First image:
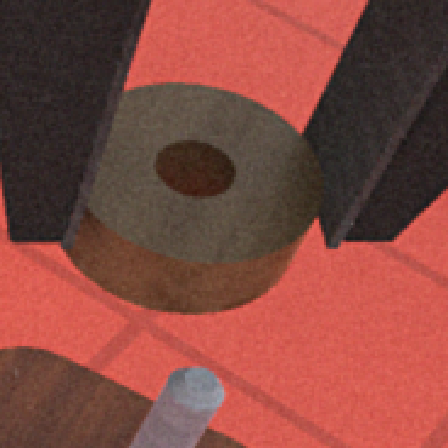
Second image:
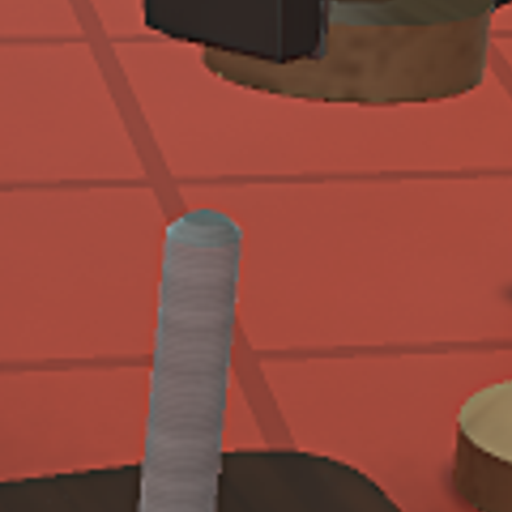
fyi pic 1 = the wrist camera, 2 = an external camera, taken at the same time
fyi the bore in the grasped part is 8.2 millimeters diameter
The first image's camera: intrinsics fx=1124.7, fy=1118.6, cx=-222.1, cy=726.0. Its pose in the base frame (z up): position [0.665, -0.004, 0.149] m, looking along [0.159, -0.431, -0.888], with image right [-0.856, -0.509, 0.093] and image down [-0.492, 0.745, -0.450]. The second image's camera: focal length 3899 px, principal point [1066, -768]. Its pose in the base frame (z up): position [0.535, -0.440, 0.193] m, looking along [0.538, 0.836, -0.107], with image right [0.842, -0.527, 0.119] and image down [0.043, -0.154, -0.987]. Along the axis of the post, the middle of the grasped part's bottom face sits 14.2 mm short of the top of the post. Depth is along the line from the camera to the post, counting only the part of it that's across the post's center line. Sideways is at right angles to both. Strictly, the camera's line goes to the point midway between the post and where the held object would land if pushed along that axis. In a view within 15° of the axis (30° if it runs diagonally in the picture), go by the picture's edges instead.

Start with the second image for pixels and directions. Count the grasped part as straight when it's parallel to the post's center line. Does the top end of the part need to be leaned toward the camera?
Yes
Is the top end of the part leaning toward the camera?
No
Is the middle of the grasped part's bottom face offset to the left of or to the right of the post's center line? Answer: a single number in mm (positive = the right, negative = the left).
11.0
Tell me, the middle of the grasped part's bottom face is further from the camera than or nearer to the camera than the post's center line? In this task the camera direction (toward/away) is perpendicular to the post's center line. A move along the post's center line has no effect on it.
Further
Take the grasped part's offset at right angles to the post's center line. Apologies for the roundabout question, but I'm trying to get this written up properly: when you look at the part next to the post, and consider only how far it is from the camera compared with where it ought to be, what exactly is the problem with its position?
It's too far from the camera
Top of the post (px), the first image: [201, 379]
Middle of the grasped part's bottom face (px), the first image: [171, 225]
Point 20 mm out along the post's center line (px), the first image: [287, 234]
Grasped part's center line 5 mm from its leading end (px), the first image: [188, 185]
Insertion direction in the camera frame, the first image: [-0.09, 0.45, 0.89]
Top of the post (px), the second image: [205, 217]
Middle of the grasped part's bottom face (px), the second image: [343, 68]
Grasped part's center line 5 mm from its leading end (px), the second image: [349, 14]
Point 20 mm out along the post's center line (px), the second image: [226, 6]
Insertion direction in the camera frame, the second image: [-0.12, 0.99, 0.11]
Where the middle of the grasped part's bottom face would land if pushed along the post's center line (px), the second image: [328, 216]
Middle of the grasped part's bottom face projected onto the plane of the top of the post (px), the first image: [123, 326]
